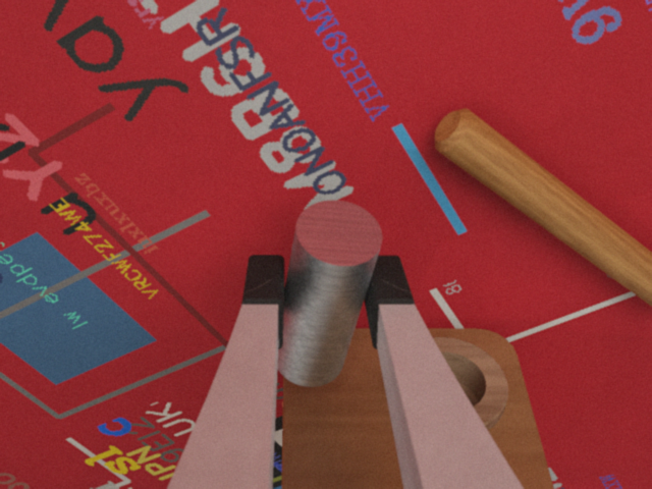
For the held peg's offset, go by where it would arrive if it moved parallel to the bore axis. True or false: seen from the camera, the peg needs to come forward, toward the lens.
False
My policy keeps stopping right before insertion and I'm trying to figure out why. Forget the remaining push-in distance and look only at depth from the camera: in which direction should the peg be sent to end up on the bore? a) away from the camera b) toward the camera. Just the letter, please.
a
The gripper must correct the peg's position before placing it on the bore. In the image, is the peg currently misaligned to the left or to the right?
To the left
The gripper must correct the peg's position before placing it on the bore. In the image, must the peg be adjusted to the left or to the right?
To the right
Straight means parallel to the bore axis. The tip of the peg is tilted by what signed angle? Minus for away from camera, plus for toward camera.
-7°
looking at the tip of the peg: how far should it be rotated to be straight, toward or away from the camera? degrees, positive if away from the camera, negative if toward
-7°
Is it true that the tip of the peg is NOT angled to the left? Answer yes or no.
no
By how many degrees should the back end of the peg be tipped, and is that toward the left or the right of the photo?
8°, toward the left.
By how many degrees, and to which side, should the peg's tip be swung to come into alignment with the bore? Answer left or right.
8 degrees, right
